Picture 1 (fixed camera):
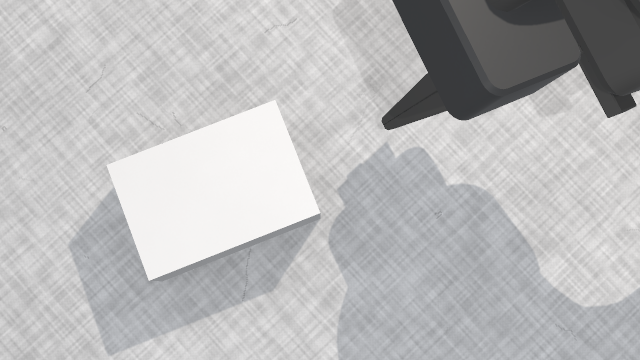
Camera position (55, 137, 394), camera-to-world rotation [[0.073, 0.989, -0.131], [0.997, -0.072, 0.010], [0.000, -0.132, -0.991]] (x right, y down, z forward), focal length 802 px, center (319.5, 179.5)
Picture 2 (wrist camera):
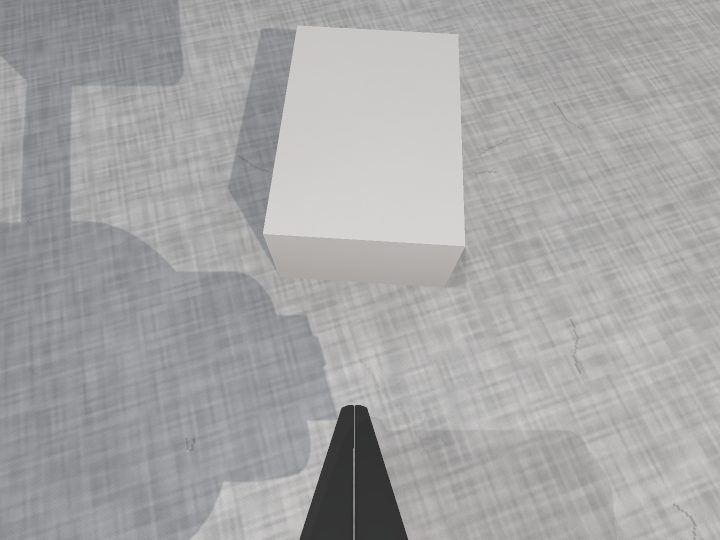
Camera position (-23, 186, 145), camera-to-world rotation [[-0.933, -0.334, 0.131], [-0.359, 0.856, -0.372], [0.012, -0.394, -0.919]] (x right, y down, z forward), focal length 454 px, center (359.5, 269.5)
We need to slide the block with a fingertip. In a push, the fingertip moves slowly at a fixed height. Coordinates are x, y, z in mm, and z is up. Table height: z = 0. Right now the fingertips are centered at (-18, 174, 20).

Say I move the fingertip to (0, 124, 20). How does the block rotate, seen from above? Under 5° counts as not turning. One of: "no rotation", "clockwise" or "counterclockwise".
no rotation
